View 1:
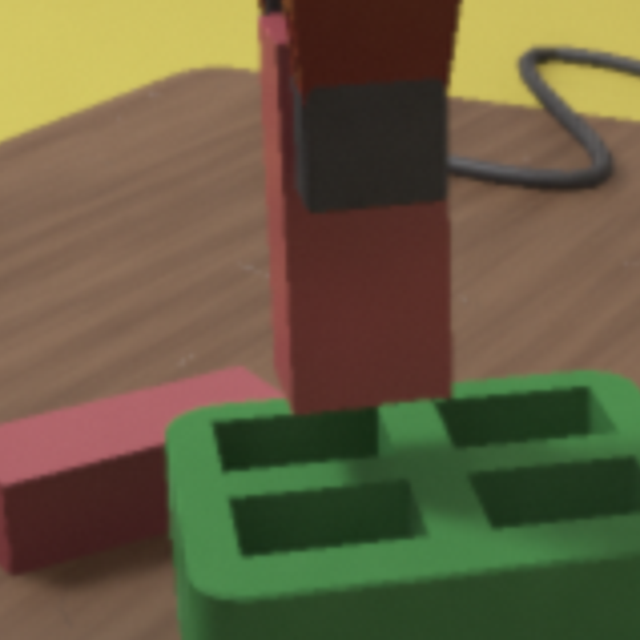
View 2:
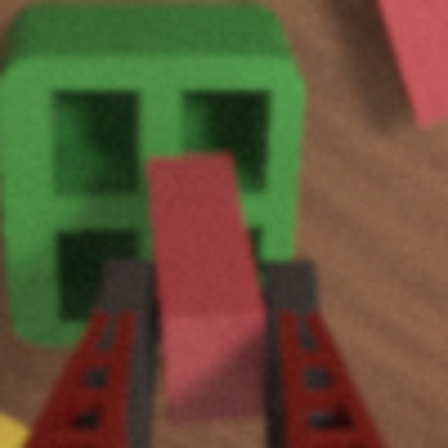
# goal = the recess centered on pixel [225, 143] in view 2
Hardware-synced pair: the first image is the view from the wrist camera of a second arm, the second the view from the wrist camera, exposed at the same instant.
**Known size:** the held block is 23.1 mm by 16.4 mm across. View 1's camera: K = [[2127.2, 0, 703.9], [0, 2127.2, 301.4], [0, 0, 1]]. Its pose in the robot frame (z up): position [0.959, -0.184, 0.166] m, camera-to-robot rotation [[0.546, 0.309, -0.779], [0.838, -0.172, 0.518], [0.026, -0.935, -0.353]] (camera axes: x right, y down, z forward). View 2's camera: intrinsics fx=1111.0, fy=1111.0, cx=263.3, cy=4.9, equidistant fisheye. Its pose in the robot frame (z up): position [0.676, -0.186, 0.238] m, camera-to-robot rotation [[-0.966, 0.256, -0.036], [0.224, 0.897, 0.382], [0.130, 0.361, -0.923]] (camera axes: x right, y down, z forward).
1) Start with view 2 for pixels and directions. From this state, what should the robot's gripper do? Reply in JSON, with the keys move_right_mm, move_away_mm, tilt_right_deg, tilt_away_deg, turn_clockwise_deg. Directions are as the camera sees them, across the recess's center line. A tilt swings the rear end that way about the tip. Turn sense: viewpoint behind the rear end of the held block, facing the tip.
{"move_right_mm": 9.4, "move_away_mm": -6.6, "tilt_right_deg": 0, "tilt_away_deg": 0, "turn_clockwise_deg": 2}
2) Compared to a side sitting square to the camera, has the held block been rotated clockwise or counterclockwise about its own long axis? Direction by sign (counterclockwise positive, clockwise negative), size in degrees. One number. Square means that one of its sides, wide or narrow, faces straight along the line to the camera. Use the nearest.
-6
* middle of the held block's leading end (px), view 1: [362, 385]
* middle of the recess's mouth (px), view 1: [302, 437]
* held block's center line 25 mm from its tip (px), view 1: [357, 223]
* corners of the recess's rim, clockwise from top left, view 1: [211, 421], [377, 405], [397, 454], [222, 472]
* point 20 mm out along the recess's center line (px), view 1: [297, 314]
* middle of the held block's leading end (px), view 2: [189, 203]
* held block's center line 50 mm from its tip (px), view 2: [212, 357]
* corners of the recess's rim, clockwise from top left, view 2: [182, 89], [272, 88], [265, 193], [179, 195]
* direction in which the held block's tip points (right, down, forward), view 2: [-0.13, -0.36, 0.92]
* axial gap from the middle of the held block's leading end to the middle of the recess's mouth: 1.11 cm
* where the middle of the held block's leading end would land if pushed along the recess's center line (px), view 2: [186, 176]
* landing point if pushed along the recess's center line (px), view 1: [365, 454]
